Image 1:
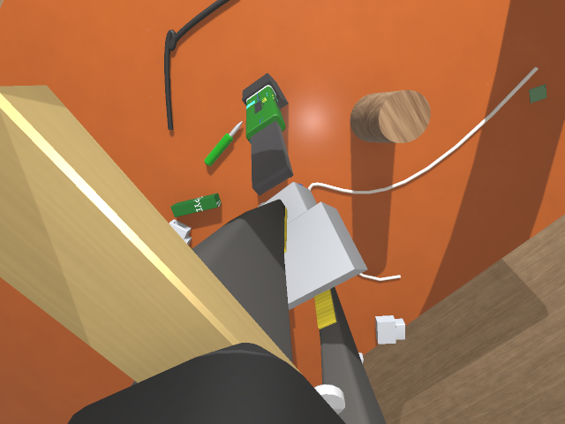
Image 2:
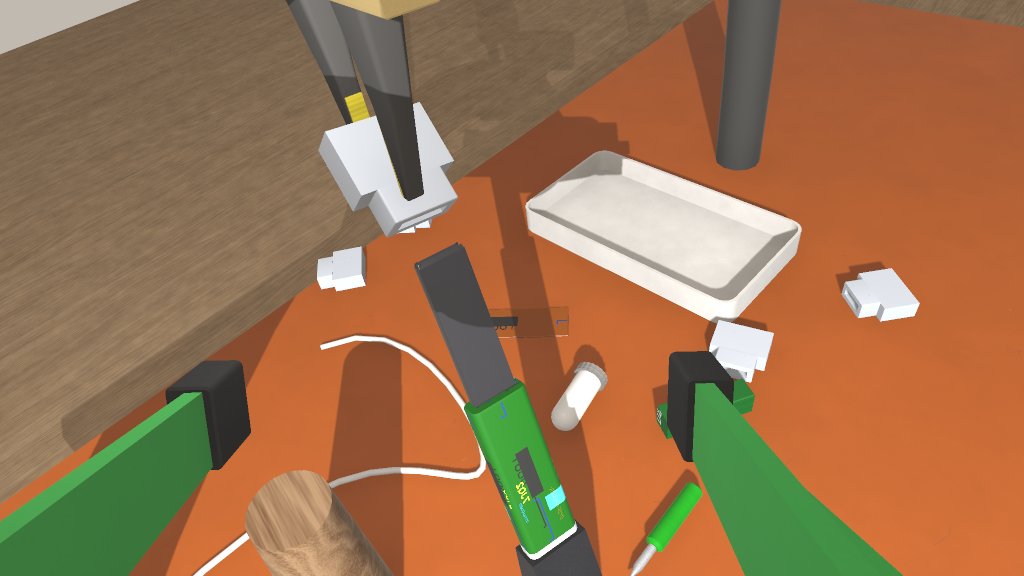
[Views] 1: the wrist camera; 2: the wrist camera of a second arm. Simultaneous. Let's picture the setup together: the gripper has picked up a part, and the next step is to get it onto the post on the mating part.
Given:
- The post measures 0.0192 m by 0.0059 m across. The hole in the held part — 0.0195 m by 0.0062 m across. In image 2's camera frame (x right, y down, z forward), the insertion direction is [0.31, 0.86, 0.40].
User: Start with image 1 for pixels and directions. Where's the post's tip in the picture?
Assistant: [272, 182]
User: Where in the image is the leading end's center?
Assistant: [277, 203]
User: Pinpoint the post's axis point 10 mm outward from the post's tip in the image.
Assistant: [274, 194]
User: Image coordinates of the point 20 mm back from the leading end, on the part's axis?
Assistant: [295, 246]
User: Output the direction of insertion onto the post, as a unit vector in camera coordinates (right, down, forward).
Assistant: [-0.12, -0.59, 0.80]
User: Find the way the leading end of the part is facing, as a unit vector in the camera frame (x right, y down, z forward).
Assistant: [-0.36, -0.83, 0.42]
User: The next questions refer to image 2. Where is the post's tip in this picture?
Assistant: [438, 253]
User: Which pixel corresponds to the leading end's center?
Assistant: [422, 217]
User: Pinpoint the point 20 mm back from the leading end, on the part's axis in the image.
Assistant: [395, 170]
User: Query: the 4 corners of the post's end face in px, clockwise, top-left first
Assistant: [413, 263], [456, 241], [462, 243], [418, 265]
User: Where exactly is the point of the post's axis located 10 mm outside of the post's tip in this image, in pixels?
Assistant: [428, 228]
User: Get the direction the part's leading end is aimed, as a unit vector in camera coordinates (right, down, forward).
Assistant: [0.50, 0.86, -0.07]
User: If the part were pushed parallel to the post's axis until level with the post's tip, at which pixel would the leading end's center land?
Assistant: [436, 252]
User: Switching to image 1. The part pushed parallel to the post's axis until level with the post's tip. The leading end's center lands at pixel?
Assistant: [274, 186]
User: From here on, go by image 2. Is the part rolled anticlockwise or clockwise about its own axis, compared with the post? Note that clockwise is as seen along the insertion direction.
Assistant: anticlockwise
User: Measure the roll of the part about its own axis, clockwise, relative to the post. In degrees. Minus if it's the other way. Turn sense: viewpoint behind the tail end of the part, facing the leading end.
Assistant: -11
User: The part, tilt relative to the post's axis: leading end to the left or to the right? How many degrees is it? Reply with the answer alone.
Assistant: right, 8°
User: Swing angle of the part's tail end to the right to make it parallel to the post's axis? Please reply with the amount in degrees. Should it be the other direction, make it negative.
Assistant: 8
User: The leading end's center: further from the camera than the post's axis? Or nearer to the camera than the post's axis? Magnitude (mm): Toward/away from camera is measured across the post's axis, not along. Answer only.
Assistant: further, 2.1 mm
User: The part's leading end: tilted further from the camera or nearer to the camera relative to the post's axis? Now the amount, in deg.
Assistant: nearer, 29°
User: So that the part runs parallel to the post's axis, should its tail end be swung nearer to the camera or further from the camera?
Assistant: nearer
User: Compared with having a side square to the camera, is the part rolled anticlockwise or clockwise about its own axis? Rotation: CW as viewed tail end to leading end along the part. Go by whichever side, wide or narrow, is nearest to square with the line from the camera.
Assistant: anticlockwise
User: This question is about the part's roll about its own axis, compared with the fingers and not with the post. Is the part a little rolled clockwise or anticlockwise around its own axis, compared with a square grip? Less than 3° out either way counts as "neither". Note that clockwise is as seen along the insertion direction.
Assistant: anticlockwise
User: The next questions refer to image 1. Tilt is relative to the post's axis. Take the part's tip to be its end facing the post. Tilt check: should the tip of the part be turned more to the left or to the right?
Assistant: right
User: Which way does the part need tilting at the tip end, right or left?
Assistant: Right
